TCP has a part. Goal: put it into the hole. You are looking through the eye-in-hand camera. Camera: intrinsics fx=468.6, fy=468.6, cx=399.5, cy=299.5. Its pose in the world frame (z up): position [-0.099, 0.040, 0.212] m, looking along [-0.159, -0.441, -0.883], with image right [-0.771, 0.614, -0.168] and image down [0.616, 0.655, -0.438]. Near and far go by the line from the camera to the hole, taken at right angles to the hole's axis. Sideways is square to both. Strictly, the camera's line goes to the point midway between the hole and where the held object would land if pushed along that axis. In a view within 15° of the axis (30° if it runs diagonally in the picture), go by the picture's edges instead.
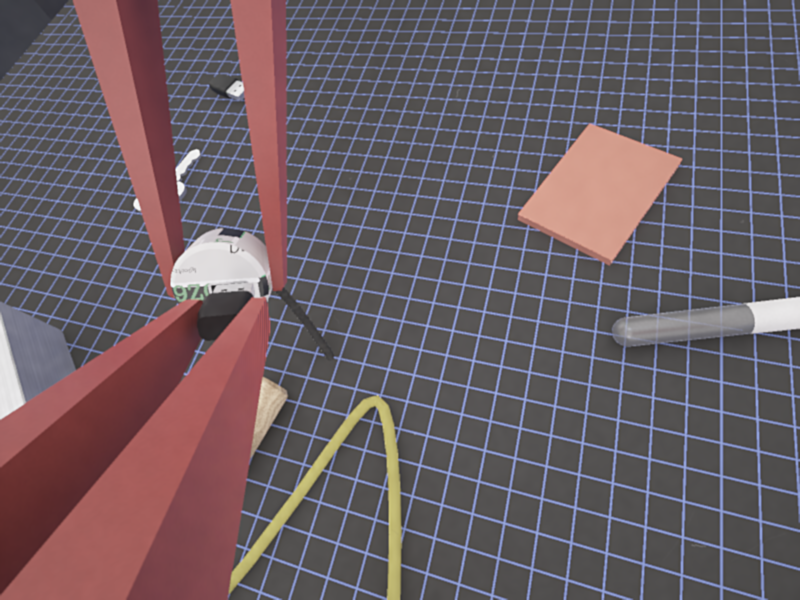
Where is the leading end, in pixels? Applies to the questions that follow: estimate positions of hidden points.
(236, 289)
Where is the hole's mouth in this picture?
(229, 290)
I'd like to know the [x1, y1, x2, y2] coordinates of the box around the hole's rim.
[210, 282, 249, 297]
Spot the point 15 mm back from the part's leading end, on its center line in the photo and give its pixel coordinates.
(229, 307)
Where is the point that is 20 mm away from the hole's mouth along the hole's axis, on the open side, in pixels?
(215, 314)
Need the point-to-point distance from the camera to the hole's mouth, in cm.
17.6 cm
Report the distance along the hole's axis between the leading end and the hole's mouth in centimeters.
0.77 cm
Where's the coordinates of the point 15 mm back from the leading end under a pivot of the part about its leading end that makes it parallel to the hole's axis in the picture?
(225, 308)
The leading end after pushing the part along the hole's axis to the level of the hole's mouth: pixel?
(240, 281)
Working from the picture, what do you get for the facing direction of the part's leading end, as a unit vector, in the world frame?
[-0.24, -0.76, -0.61]
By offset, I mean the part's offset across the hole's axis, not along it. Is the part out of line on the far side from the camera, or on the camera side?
On the camera side, 5.0 mm.
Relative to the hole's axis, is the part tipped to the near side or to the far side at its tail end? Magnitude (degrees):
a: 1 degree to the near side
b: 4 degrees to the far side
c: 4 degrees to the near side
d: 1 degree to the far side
c
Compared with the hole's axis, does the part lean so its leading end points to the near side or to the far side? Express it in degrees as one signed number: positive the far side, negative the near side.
4
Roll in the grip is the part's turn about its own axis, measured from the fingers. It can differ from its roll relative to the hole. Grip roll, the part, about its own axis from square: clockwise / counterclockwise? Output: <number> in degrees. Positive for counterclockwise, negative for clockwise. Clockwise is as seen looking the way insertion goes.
0
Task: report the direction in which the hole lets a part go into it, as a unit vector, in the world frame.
[-0.31, -0.73, -0.61]
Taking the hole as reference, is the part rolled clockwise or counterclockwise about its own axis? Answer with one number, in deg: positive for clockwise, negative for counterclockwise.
1
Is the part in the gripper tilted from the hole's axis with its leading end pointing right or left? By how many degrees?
3 degrees left
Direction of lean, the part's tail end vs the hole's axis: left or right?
right
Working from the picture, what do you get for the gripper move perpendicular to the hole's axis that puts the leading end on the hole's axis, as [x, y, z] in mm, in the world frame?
[5.0, -0.9, -1.5]
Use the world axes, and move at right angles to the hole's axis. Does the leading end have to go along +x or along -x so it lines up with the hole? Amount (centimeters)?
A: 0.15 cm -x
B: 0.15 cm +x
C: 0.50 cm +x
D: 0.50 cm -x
C
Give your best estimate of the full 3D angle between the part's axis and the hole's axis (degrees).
4
